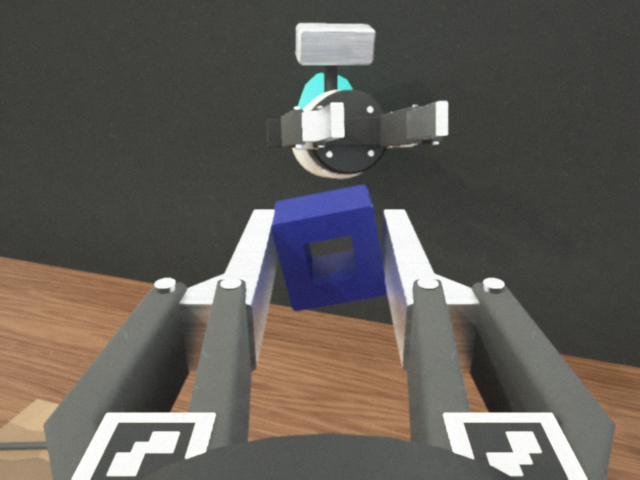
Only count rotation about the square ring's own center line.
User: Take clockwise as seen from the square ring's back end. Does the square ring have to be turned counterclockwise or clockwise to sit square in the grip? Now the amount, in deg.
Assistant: Clockwise, 11°
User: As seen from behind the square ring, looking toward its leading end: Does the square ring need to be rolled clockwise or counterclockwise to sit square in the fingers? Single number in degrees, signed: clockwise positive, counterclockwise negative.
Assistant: 11
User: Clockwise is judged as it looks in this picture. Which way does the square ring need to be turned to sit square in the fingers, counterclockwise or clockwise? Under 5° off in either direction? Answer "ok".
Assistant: Clockwise
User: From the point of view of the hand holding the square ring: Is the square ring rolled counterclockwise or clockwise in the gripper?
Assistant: Counterclockwise
